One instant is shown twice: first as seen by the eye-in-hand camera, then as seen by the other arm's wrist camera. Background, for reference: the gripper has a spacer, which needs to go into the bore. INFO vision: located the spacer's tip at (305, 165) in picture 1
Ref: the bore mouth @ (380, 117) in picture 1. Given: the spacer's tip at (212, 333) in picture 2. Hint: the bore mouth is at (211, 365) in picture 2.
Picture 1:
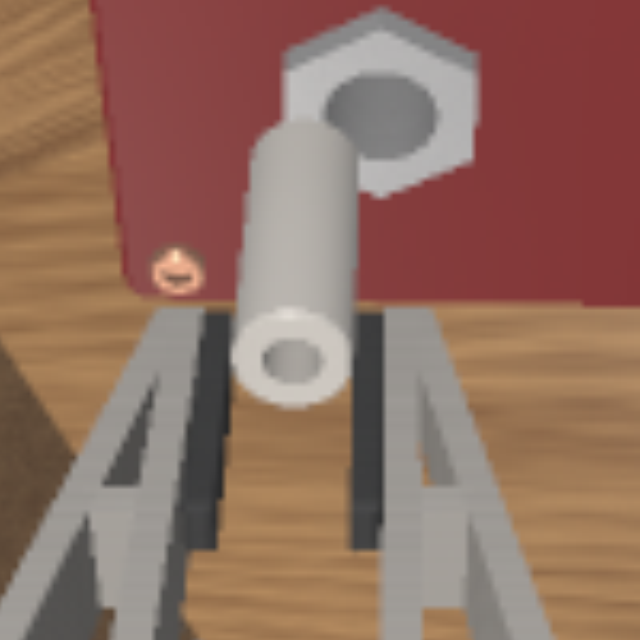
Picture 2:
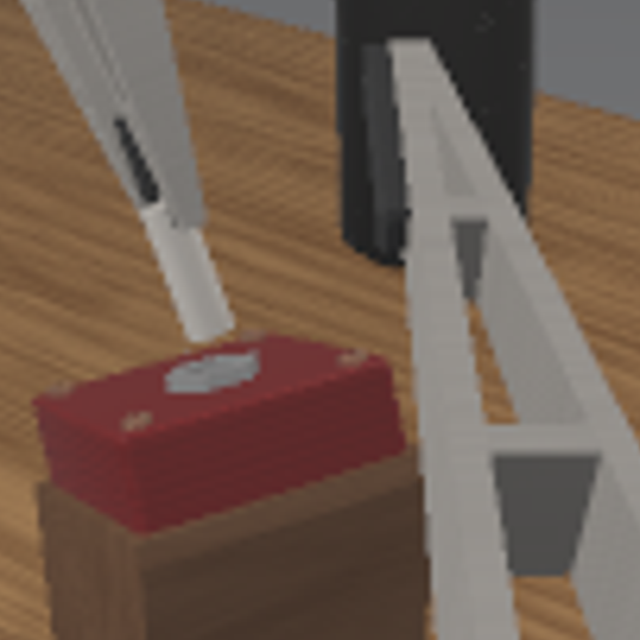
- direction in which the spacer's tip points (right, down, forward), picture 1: [0.00, -0.64, 0.77]
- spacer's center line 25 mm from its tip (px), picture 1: (293, 351)
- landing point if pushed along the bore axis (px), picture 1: (308, 109)

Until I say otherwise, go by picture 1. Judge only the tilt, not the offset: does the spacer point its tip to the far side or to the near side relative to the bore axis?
far side

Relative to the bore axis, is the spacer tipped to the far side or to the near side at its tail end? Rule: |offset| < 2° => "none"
near side
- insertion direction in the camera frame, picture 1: [0.01, -0.75, 0.67]
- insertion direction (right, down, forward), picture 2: [0.21, 0.98, 0.05]
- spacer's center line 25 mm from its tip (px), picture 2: (165, 208)
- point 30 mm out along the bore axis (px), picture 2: (178, 212)

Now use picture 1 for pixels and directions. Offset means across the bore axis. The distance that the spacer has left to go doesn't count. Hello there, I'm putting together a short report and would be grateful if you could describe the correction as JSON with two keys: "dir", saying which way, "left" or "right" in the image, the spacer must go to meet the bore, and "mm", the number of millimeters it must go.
{"dir": "right", "mm": 6}
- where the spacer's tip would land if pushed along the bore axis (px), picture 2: (220, 370)
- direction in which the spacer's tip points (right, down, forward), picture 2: [0.34, 0.93, 0.10]
